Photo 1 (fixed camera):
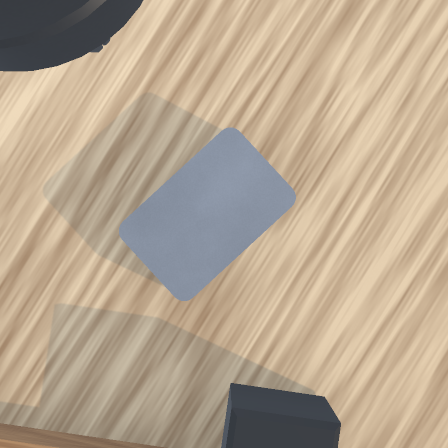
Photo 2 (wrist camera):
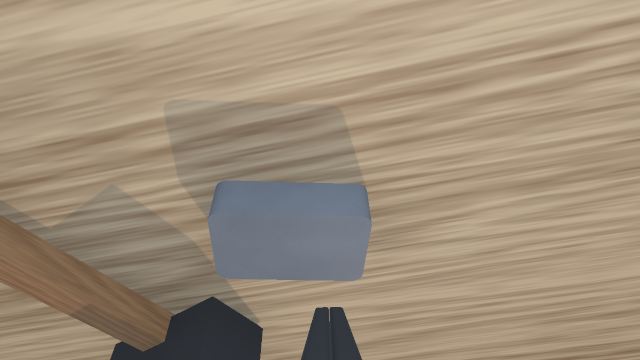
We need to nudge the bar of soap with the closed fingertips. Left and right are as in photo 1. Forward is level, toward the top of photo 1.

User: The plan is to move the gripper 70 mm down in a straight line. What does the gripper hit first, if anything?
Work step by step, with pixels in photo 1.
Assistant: Path of the gripper's tip: (90, 33) to (122, 82)
Height above the table: 111 mm to 41 mm
Nothing is in the way.
Answer: Nothing
